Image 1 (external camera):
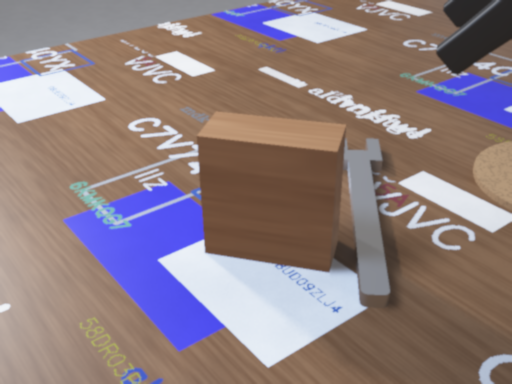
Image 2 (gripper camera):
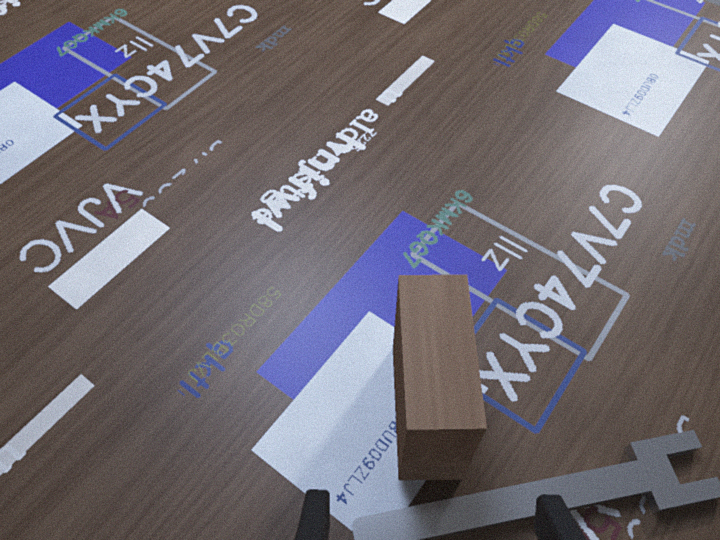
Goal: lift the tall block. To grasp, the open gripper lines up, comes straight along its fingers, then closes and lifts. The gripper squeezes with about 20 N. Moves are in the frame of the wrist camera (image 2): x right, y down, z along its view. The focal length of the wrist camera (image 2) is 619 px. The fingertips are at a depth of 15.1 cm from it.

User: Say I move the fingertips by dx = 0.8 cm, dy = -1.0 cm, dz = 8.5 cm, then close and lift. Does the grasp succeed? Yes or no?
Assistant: Yes

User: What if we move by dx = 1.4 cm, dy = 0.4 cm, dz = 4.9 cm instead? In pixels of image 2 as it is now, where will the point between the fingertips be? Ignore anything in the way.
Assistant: (457, 464)

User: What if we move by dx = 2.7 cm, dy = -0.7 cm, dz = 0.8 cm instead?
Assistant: (533, 471)

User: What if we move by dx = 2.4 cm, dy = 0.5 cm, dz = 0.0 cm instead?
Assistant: (531, 529)

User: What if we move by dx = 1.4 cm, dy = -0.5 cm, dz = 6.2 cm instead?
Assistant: (451, 427)

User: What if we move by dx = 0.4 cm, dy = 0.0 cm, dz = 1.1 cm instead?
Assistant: (442, 493)

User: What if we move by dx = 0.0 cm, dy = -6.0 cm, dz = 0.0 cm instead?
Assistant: (432, 264)
